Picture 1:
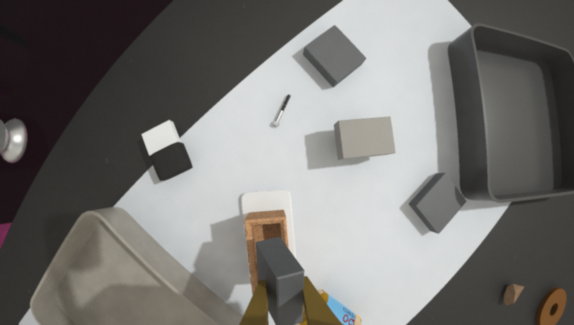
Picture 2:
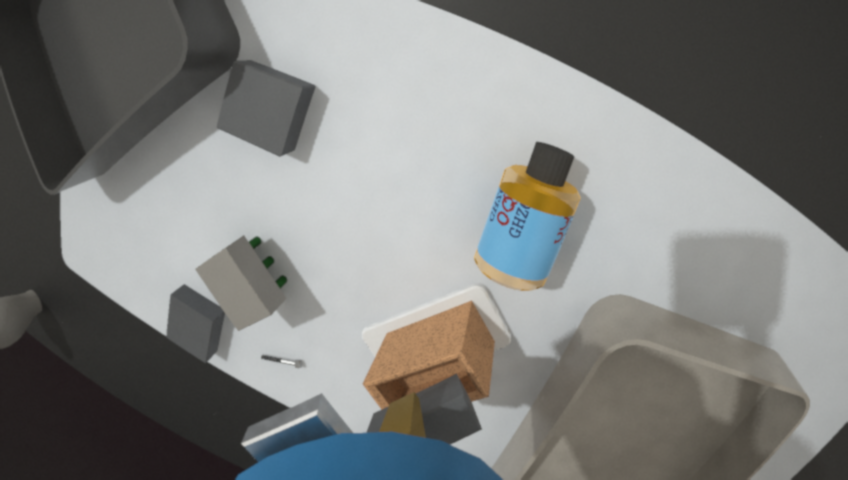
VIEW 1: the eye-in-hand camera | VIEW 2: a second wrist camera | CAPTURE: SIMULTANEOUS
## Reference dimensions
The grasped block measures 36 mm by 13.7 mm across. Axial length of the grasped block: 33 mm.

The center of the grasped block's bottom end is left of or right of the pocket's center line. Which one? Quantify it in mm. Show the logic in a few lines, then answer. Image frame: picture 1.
Leading end at (268, 265), pocket at (268, 257)
Gap along the axis ≈ 10.7 mm
Pushed straight in, it lands at (268, 260)
Its miss has a component of 0.3 px right
Scale that way ≈ 1.69 px/mm
Offset = 0.3 / 1.69 = 0.2 mm
Final answer: right, 0.2 mm

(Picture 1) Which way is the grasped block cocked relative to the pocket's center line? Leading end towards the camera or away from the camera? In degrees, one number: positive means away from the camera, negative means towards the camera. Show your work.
Leading end at (268, 265)
30 mm back along its center line: (289, 299)
If it were straight, that would be at (267, 282)
The difference has a component of 18.2 px away from the camera
At about 1.91 px/mm, that's 18.2 / 1.91 = 9.5 mm
Its rear end leans asin(9.5 / 30) = 18° that way, so its leading end points towards the camera
Final answer: -18

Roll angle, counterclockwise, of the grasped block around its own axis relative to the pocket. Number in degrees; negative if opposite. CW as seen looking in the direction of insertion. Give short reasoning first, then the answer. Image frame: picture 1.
Across its leading end, its midline runs from (258, 267) to (278, 262)
Matched to the pocket, that would run from (258, 267) to (278, 262)
So it's rolled about 0°
Final answer: 0

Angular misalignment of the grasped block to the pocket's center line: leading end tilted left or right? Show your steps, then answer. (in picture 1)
Leading end at (268, 265)
30 mm back along its center line: (289, 299)
If it were straight, that would be at (267, 282)
The difference has a component of 22.9 px right
At about 2.11 px/mm, that's 22.9 / 2.11 = 10.9 mm
Its rear end leans asin(10.9 / 30) = 21° that way, so its leading end points left
Final answer: left

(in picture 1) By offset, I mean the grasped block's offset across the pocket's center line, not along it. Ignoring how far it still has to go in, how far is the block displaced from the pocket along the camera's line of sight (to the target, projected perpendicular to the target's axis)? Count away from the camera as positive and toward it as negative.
+1.9 mm
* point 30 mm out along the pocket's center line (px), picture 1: (267, 272)
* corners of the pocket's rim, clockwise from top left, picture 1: (250, 225), (280, 223), (286, 286), (257, 288)
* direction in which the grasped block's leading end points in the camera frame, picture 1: [-0.37, -0.30, 0.88]
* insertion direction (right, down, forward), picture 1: [-0.04, 0.05, 1.00]
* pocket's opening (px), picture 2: (423, 391)
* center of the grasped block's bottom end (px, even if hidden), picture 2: (422, 408)
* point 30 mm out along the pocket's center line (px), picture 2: (407, 444)
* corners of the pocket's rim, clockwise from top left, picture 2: (373, 388), (457, 362), (476, 393), (394, 416)
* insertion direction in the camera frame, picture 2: [0.20, -0.37, 0.91]
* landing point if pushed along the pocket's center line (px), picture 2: (427, 390)

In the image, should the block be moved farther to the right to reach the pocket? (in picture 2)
No

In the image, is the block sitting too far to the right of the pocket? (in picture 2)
Yes
